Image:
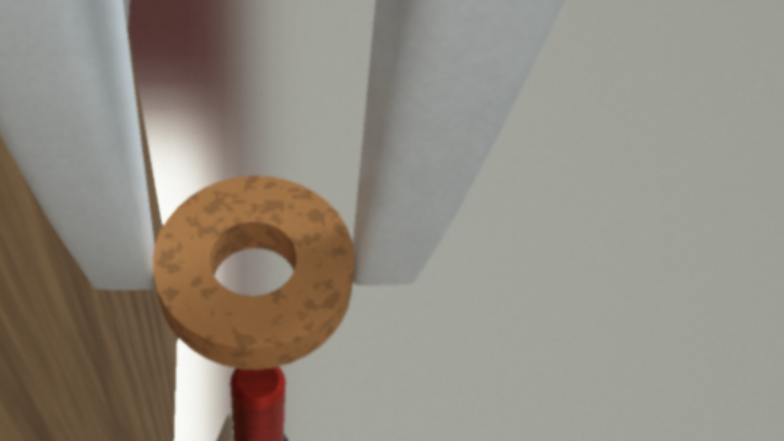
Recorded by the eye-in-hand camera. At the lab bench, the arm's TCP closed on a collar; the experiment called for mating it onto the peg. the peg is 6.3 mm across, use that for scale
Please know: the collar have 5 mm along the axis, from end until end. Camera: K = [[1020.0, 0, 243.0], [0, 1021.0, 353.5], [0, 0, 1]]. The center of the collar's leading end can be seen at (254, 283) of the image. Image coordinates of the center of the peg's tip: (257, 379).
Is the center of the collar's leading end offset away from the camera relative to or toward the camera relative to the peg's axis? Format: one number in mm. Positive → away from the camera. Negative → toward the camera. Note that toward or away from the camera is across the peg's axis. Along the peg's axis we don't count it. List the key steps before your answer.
Leading end at (254, 283), peg at (257, 379)
Gap along the axis ≈ 11.0 mm
Pushed straight on, it lands at (255, 336)
Its miss has a component of 43.3 px away from the camera
Scale that way ≈ 7.73 px/mm
Offset = 43.3 / 7.73 = 5.6 mm
Answer: +5.6
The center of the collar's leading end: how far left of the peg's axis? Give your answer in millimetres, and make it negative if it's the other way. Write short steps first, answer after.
Leading end at (254, 283), peg at (257, 379)
Gap along the axis ≈ 11.0 mm
Pushed straight on, it lands at (255, 336)
Its miss has a component of 1.6 px left
Scale that way ≈ 8.83 px/mm
Offset = 1.6 / 8.83 = 0.2 mm
Answer: +0.2
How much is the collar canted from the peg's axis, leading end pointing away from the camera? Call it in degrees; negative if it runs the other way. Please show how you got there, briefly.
If it were straight, the collar would be seen about 33° from end-on
It's seen about 31° from end-on
Its tail end leans 33 - 31 = 2° toward the camera, so its leading end points away from the camera
Answer: +2
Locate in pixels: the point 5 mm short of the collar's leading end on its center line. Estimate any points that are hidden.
(253, 258)
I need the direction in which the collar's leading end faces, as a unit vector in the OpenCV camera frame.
[0.04, 0.45, 0.89]
